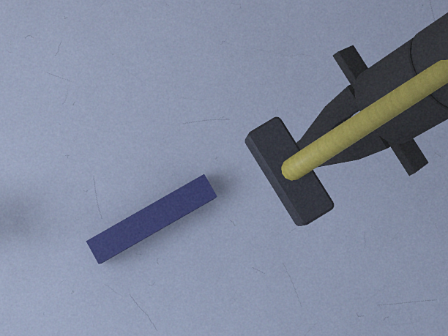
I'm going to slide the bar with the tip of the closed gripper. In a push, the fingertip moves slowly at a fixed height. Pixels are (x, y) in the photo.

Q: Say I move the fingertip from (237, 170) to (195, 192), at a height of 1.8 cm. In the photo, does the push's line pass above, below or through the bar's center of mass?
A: Through it

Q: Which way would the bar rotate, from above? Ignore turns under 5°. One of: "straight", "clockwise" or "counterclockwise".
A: straight
